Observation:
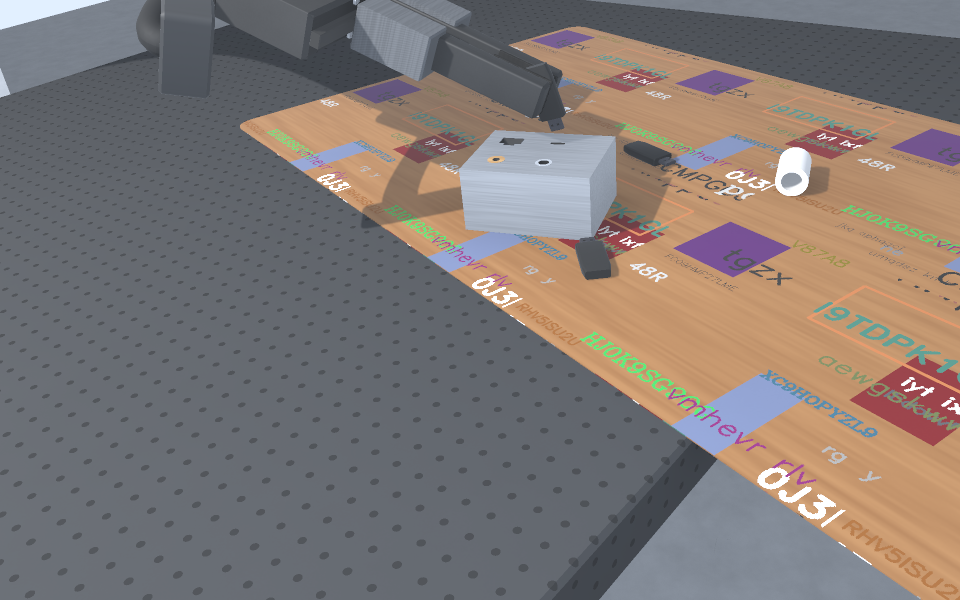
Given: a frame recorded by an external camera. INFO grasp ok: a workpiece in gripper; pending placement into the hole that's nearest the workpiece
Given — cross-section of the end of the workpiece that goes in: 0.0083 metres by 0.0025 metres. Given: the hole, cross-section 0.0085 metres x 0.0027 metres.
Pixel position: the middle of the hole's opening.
(557, 143)

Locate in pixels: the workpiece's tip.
(557, 129)

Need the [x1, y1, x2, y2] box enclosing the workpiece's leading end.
[551, 127, 564, 131]

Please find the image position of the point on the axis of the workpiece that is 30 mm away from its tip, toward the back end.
(539, 78)

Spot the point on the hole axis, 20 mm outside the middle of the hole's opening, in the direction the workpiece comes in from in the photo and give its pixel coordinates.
(556, 108)

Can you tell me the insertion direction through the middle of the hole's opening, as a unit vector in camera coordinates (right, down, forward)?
[0.09, 0.85, 0.53]

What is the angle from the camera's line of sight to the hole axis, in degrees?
68°

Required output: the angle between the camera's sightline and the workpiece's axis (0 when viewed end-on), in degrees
74°

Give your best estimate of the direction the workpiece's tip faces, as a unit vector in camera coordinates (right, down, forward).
[0.36, 0.84, 0.41]

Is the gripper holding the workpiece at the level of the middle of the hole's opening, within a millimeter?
No

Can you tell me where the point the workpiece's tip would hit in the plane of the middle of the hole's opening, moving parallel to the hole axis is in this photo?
(558, 142)

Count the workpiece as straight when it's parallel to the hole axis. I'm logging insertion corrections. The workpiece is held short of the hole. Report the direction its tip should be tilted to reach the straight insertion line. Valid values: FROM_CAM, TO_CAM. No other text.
FROM_CAM

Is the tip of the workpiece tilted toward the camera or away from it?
toward

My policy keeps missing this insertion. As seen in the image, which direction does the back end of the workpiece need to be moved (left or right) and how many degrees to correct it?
Right, 16 degrees

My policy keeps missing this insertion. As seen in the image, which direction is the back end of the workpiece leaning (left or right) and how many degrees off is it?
Left, 16 degrees

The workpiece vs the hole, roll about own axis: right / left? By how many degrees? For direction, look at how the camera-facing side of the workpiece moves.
Hard to tell from this view: somewhere between 8° left and 23° right. I'd look again from closer, or from another side.

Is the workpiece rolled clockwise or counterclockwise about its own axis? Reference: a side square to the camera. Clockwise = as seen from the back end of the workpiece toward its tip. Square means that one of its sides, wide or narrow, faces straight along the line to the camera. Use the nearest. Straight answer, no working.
Clockwise
